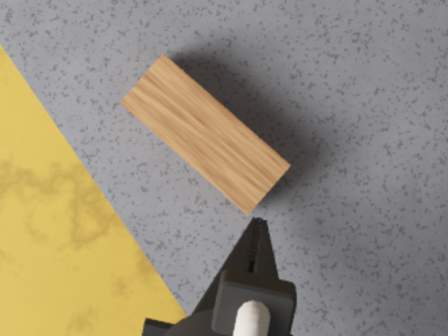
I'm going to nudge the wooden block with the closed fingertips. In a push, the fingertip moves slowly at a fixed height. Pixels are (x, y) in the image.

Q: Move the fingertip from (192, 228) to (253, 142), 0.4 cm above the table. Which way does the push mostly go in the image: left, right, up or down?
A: up

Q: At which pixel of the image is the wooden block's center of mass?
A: (206, 133)

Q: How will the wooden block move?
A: It slides, and turns counterclockwise by about 35° (seen from above).
